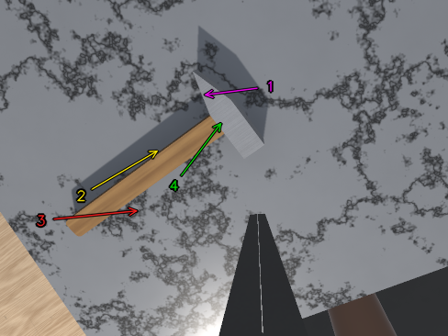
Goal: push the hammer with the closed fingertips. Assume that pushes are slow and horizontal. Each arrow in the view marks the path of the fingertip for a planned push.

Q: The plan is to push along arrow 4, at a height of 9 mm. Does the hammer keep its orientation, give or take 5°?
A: No
